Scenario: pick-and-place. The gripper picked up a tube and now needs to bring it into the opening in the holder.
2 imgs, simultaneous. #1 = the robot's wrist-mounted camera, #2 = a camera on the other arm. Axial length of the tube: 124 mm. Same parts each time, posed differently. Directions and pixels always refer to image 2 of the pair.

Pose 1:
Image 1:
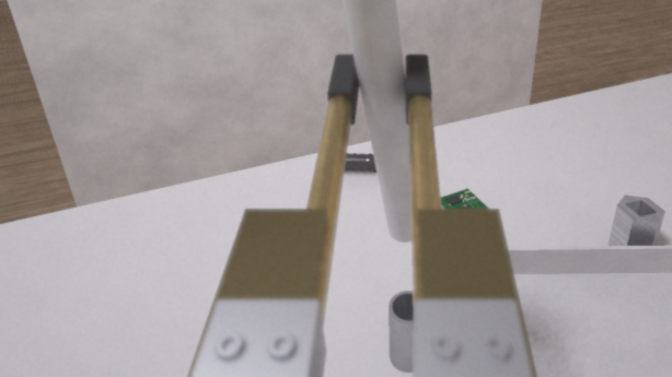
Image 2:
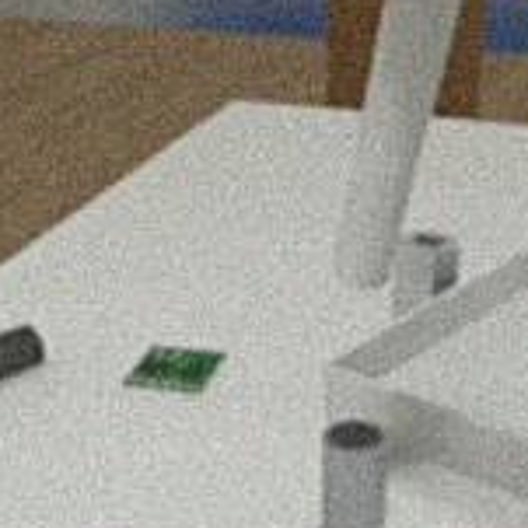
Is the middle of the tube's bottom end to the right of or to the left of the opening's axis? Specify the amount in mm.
0.1 mm right

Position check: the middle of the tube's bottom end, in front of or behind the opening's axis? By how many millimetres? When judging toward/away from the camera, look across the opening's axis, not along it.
2.4 mm in front
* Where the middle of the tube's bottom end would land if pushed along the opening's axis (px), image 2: (355, 439)

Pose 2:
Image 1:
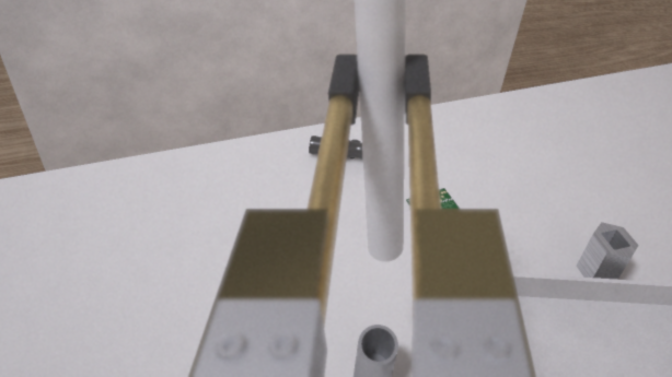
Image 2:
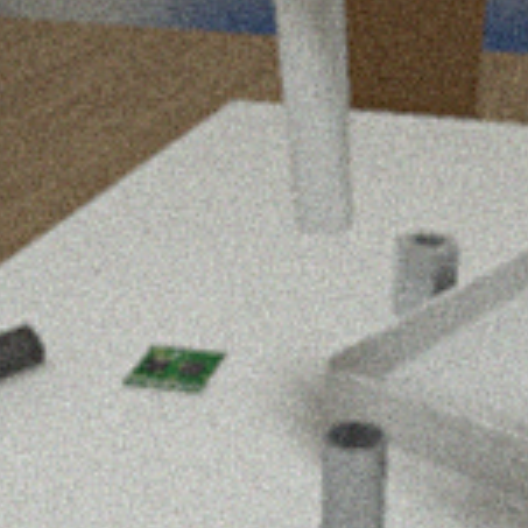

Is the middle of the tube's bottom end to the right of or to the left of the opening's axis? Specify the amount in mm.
8.9 mm left

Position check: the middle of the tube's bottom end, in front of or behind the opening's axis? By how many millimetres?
3.1 mm behind
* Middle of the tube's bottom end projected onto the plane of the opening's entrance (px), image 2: (323, 429)

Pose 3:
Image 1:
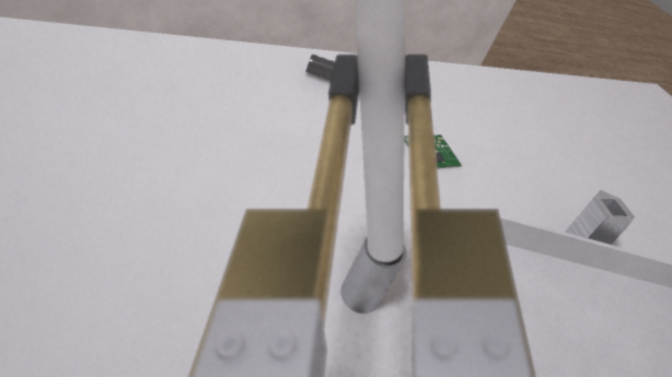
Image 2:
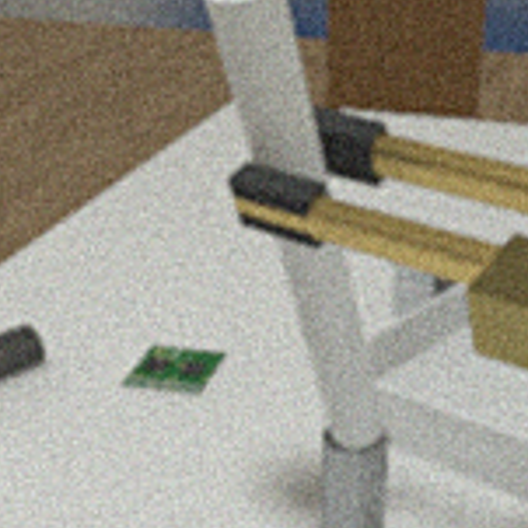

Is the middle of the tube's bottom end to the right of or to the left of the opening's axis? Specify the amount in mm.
0.6 mm right

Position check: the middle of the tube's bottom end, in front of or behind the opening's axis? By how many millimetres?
1.8 mm in front
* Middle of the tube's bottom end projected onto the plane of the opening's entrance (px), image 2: (357, 439)

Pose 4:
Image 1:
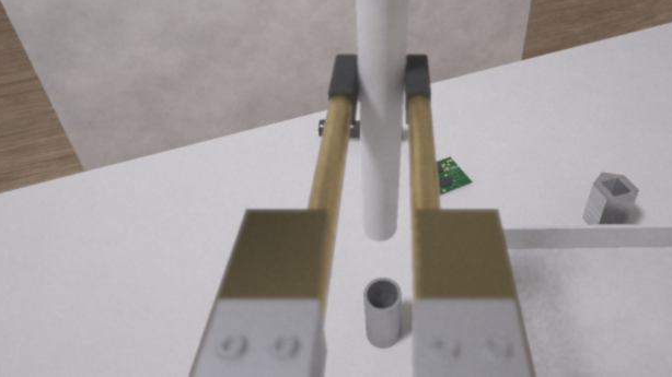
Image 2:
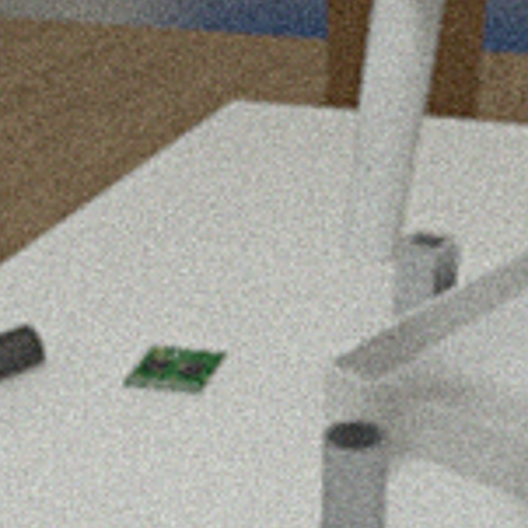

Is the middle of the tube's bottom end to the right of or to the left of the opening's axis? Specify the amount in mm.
2.2 mm right

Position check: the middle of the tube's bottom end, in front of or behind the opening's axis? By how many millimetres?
1.5 mm in front
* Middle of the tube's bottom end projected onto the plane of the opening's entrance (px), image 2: (362, 438)
